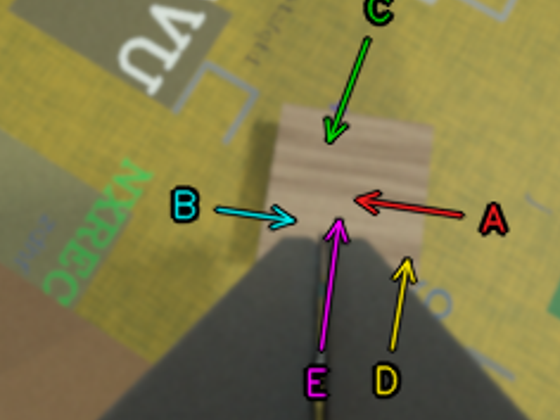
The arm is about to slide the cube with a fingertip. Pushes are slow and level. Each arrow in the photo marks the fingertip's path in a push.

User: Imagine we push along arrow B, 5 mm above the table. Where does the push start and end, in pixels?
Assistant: From [217, 209] to [292, 220]

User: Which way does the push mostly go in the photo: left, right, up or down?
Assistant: right

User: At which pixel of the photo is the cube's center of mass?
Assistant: [345, 196]

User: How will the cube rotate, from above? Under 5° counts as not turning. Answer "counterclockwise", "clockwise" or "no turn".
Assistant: counterclockwise
